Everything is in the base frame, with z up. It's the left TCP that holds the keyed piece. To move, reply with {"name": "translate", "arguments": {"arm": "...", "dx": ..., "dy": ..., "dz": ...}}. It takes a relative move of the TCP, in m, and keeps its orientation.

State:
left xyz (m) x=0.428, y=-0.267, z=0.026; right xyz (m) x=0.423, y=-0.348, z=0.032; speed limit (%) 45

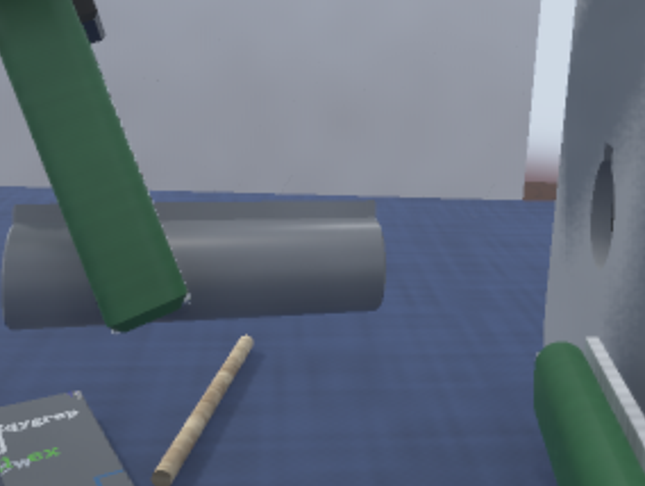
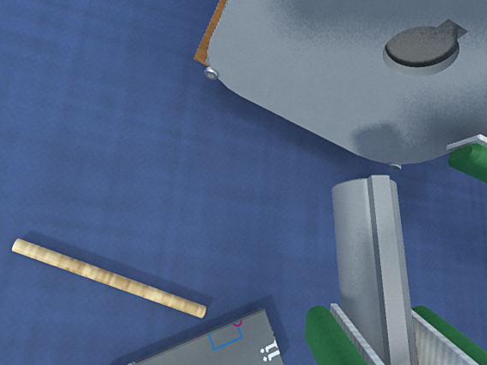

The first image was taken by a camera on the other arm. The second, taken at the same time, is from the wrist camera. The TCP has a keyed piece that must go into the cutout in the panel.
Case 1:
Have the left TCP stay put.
{"name": "translate", "arguments": {"arm": "left", "dx": 0.000, "dy": 0.000, "dz": 0.000}}
